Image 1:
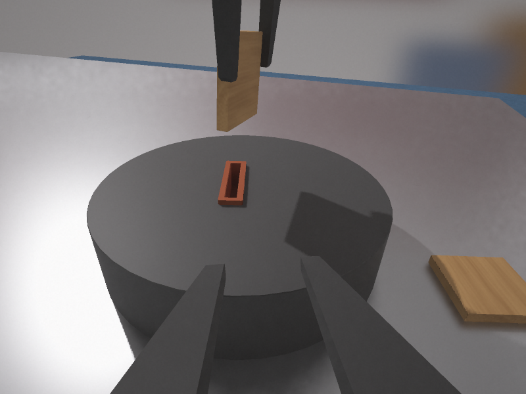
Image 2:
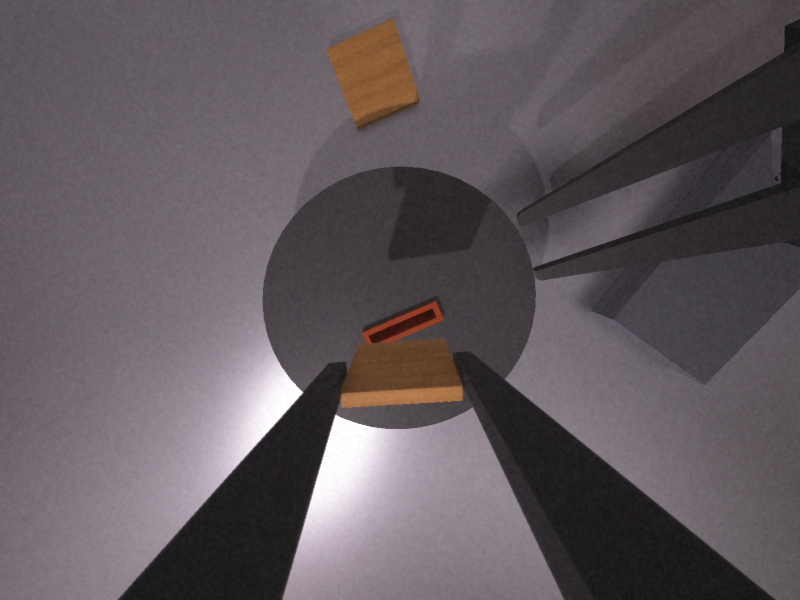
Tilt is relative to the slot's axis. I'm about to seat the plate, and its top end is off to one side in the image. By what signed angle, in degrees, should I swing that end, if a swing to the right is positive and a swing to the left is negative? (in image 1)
-3°

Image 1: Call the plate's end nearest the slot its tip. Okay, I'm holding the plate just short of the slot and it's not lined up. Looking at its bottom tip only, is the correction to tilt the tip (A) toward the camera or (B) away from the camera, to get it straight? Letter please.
B

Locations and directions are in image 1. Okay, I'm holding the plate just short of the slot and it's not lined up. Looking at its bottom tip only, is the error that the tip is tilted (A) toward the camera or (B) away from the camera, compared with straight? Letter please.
A

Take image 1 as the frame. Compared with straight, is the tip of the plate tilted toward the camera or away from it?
The tip is tilted 2° toward the camera.

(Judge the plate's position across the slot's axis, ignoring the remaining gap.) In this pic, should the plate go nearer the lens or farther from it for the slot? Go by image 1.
Nearer

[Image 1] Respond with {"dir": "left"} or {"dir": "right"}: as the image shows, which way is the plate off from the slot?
{"dir": "right"}
